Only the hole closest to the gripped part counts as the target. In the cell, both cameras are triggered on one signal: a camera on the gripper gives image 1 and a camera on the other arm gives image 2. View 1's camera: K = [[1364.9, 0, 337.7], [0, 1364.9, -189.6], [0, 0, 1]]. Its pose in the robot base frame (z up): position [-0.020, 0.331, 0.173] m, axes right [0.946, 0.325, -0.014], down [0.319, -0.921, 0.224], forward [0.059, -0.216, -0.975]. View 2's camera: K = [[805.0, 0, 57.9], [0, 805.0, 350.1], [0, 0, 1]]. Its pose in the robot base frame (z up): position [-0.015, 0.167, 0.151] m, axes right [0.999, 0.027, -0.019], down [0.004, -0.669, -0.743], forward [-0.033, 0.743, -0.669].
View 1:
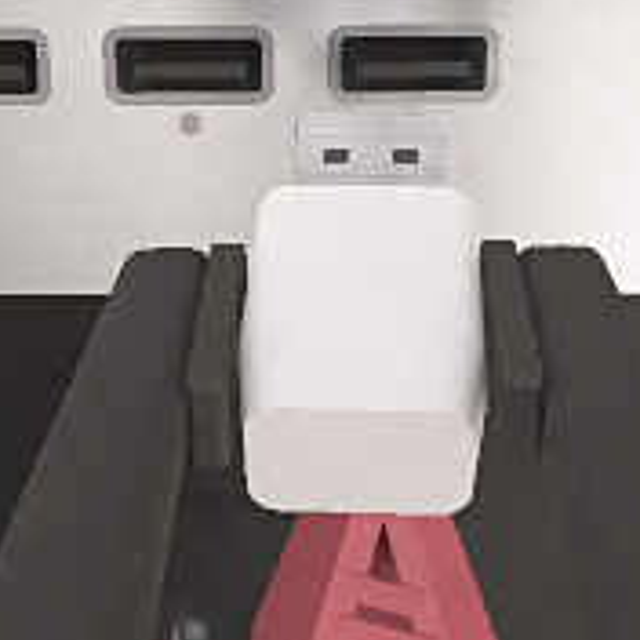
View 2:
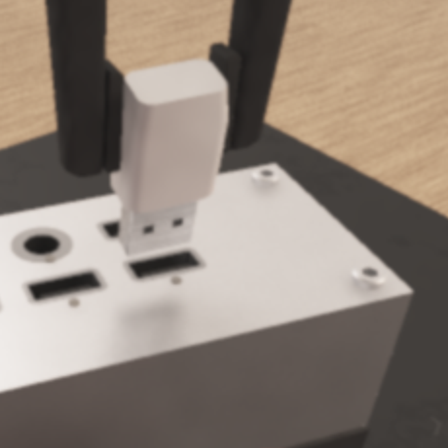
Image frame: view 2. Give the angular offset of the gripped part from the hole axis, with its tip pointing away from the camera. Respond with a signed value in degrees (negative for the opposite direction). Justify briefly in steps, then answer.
If it were straight, the gripped part would be seen about 56° from end-on
It's seen about 46° from end-on
Its tail end leans 56 - 46 = 10° towards the camera, so its tip points away from the camera
So: 10
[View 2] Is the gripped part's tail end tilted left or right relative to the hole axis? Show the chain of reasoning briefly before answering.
Tip at (154, 241)
30 mm back along its center line: (174, 92)
If it were straight, that would be at (167, 74)
The difference has a component of 8.9 px right
At about 6.85 px/mm, that's 8.9 / 6.85 = 1.3 mm
Its tail end leans asin(1.3 / 30) = 2° that way, so its tip points left
So: right
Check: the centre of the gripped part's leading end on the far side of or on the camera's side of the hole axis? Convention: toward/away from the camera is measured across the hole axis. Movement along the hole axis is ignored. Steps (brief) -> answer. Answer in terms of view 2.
View 2: tip at (154, 241), hole at (164, 264)
View 1: tip at (372, 135), hole at (413, 64)
Let g be the gap along the axis, d the offset away from view 2's camera, and s the offset to the right in view 2
s ≈ -2.0 mm
In view 2 it looks 3.9 mm out along the axis: 0.81 g + 0.58 d = 3.9
In view 1 it looks 5.3 mm out along the axis: 0.4 g - 0.78 d + 0.47 s = 5.3
Solving: g = 7.7 mm, d = -4.0 mm
So: camera's side
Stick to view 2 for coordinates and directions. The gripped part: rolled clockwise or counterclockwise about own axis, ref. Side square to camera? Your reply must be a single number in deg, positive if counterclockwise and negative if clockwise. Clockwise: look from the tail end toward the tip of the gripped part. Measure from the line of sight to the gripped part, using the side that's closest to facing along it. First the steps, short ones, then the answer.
Across its tip, its midline runs from (122, 249) to (186, 234)
Square to the camera, that would run from (120, 237) to (189, 245)
So it's rolled about 28° counterclockwise
So: 28
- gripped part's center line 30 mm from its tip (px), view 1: (359, 436)
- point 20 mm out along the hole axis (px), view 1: (424, 176)
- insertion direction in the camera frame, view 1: [0.01, -0.22, 0.97]
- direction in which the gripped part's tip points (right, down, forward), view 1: [0.05, -0.39, 0.92]
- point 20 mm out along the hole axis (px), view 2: (172, 167)
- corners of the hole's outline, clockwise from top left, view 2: (127, 263), (189, 250), (201, 265), (137, 279)
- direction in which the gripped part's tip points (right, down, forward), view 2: [0.00, 0.61, 0.79]
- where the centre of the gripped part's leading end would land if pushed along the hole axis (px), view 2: (152, 277)
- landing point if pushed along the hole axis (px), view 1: (371, 94)
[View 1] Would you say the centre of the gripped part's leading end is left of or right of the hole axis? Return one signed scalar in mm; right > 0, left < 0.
-3.7
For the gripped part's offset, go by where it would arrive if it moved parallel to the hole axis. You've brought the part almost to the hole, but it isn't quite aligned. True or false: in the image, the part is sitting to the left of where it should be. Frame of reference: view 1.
True
